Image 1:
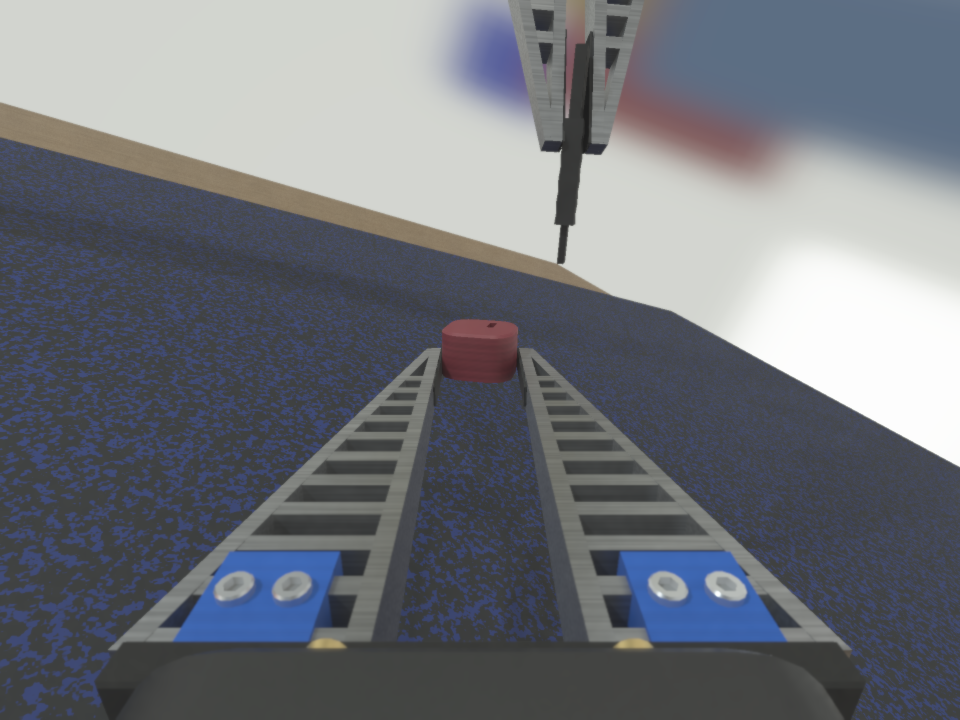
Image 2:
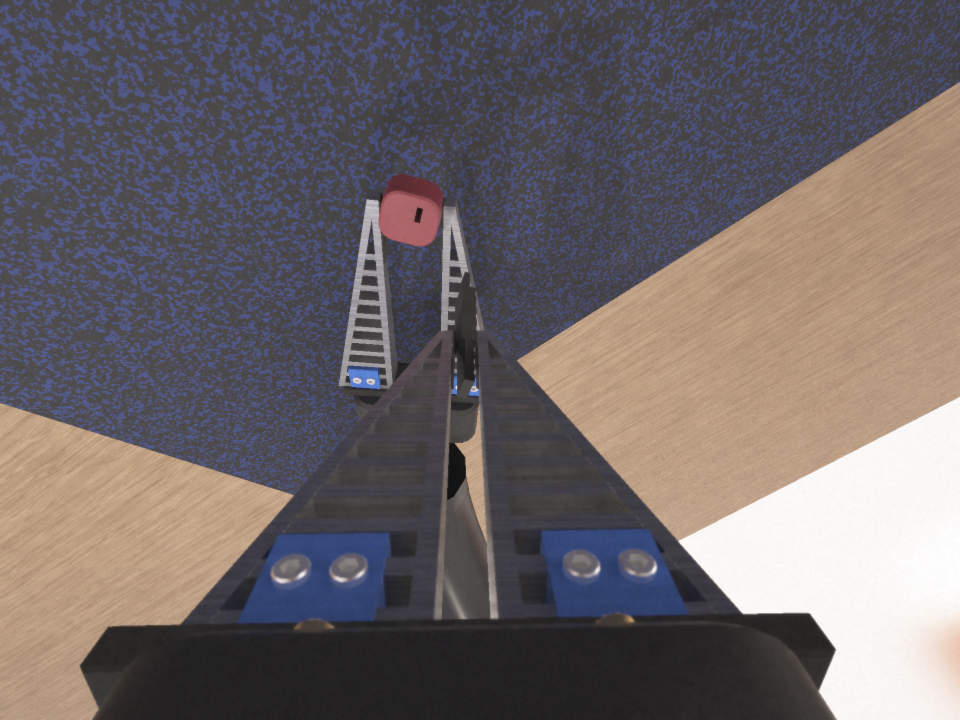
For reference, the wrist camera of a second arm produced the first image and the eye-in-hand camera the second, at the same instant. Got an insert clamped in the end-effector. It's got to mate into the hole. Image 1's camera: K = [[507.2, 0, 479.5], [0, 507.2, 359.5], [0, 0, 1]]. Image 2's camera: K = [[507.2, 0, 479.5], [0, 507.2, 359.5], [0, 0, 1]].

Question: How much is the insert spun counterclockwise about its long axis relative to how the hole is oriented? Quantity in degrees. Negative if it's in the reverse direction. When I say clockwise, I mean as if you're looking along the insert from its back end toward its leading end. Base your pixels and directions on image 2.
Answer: -2
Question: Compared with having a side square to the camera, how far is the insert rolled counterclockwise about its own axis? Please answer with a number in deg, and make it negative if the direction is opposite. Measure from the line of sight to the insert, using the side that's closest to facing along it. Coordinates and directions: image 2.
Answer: -17
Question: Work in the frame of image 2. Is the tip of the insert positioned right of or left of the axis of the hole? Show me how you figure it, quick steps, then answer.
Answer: Leading end at (465, 278), hole at (418, 215)
Gap along the axis ≈ 23.3 mm
Pushed straight in, it lands at (466, 246)
Its miss has a component of 51.6 px right
Scale that way ≈ 2.38 px/mm
Offset = 51.6 / 2.38 = 21.7 mm
So: right
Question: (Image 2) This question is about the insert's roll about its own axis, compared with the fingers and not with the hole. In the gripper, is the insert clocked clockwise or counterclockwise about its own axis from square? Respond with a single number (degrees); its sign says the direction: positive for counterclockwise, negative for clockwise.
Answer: -17
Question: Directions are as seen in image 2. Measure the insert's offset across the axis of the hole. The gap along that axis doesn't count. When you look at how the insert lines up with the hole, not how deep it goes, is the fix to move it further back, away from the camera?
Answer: No
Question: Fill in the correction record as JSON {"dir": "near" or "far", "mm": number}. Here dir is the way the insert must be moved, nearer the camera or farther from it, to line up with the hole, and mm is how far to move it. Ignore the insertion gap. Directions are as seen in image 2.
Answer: {"dir": "near", "mm": 11.3}
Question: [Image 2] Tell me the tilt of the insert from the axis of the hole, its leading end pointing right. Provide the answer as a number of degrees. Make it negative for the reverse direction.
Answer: -2
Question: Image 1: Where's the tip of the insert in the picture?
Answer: (560, 262)
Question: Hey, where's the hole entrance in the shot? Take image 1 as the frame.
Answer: (491, 325)
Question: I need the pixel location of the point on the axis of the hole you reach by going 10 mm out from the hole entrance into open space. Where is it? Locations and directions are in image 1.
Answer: (492, 296)
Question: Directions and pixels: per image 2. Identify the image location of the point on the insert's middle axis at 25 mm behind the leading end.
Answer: (465, 319)
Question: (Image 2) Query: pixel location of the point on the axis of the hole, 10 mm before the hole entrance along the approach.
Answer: (416, 227)
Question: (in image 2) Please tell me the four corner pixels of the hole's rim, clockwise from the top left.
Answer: (417, 207), (423, 208), (419, 223), (413, 221)
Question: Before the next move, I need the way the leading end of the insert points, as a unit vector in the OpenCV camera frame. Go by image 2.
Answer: [-0.02, -0.72, 0.70]
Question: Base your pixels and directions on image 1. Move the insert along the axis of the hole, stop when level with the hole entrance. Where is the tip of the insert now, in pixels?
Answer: (556, 335)
